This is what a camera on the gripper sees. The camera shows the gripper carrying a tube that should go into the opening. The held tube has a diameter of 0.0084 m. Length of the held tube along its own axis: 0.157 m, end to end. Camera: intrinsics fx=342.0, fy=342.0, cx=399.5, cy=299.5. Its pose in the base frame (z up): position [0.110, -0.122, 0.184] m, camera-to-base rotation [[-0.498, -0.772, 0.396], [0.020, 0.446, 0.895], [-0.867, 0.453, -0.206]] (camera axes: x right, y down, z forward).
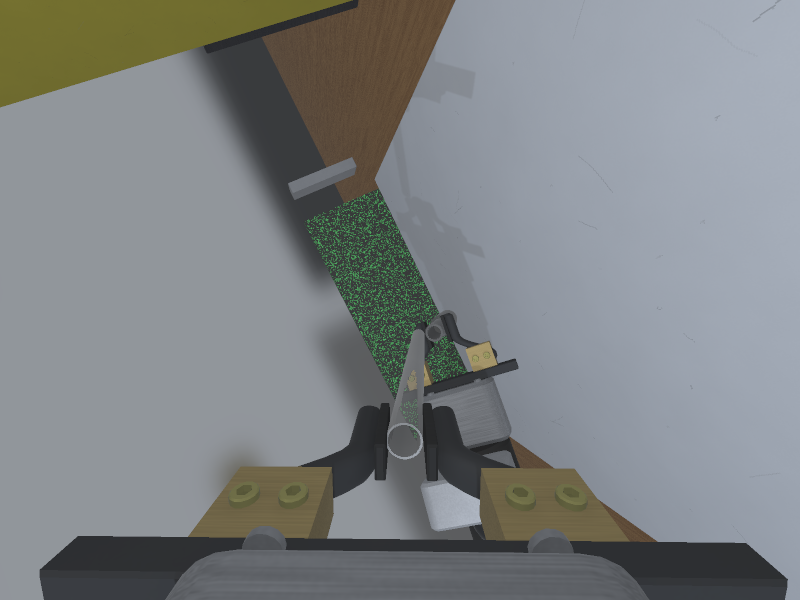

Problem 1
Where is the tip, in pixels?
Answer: x=418, y=335
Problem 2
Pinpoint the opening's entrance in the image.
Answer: x=434, y=332
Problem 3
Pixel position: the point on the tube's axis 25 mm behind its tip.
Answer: x=417, y=341
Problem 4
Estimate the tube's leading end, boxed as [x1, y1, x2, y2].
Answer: [412, 329, 424, 341]
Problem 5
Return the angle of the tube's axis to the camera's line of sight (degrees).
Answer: 9
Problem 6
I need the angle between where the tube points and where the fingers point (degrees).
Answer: 7
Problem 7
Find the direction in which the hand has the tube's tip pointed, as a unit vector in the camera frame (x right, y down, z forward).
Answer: [0.07, -0.05, 1.00]
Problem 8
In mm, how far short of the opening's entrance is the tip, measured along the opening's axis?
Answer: Hard to tell from nearly end-on: about 0 to 25 mm. A side view would help.
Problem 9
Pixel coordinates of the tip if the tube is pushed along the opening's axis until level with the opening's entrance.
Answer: x=420, y=333
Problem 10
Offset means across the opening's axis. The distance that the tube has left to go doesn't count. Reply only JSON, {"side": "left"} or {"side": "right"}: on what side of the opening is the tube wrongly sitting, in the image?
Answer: {"side": "left"}
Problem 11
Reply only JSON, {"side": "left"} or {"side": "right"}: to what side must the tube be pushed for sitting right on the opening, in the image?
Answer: {"side": "right"}
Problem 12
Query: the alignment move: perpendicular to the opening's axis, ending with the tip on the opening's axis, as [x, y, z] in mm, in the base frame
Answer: [-5.0, -2.4, -8.0]
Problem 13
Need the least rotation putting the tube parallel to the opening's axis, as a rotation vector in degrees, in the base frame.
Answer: [-8, 5, 4]
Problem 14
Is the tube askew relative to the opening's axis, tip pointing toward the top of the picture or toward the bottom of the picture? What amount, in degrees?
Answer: 1 degree down
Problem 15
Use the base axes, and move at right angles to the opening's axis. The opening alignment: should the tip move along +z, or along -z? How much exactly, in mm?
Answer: 8.0 mm -z
